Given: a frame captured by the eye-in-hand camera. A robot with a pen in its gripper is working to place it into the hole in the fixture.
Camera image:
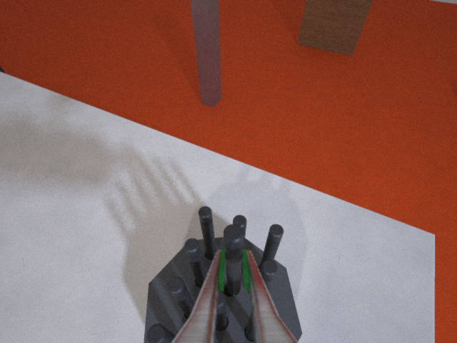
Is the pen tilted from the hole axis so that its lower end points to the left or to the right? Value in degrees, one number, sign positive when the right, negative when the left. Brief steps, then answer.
Lower end at (234, 295)
50 mm back along its center line: (233, 279)
If it were straight, that would be at (234, 279)
The difference has a component of 0.9 px to the left
At about 1.29 px/mm, that's 0.9 / 1.29 = 0.7 mm
Its tail end leans asin(0.7 / 50) = 1° that way, so its lower end points to the right
So: 1
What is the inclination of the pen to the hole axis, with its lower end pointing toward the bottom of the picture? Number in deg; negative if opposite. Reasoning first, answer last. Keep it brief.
Lower end at (234, 295)
50 mm back along its center line: (233, 279)
If it were straight, that would be at (234, 279)
The difference has a component of 0.2 px toward the top of the picture
At about 1.34 px/mm, that's 0.2 / 1.34 = 0.1 mm
Its tail end leans asin(0.1 / 50) = 0° that way
So: 0
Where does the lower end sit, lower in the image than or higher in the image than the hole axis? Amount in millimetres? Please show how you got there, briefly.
Lower end at (234, 295), hole at (229, 289)
Gap along the axis ≈ 7.7 mm
Pushed straight in, it lands at (234, 298)
Its miss has a component of 8.6 px toward the bottom of the picture
Scale that way ≈ 1.12 px/mm
Offset = 8.6 / 1.12 = 7.7 mm
So: 7.7 mm lower
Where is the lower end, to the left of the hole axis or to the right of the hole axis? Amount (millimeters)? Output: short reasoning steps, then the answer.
Lower end at (234, 295), hole at (229, 289)
Gap along the axis ≈ 7.7 mm
Pushed straight in, it lands at (234, 298)
Its miss has a component of 4.1 px to the right
Scale that way ≈ 1.04 px/mm
Offset = 4.1 / 1.04 = 3.9 mm
So: 3.9 mm right
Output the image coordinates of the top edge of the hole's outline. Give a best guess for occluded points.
(229, 282)
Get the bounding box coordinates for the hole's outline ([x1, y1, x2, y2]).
[223, 282, 236, 296]
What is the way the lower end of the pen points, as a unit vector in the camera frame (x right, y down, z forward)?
[0.02, 0.63, 0.77]
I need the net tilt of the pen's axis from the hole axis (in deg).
1
